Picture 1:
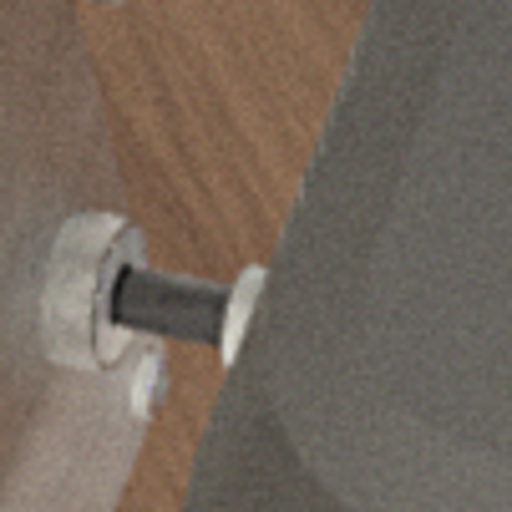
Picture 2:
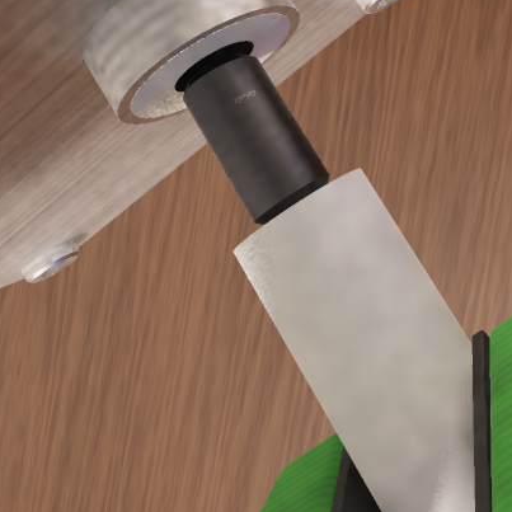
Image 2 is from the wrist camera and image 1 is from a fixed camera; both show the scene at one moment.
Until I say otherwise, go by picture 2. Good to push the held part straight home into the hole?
Yes. It's lined up and straight, so guide it straight in.
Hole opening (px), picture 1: (120, 295)
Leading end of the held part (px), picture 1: (122, 296)
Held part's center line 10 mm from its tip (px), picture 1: (232, 318)
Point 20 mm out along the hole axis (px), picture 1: (344, 337)
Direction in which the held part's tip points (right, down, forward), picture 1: [-0.97, -0.18, 0.16]
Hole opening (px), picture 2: (215, 66)
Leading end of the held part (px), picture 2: (215, 69)
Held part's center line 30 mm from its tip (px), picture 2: (466, 486)
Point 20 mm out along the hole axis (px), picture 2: (382, 323)
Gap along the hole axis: 0 mm
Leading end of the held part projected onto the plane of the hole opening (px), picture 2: (213, 67)
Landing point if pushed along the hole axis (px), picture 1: (119, 296)
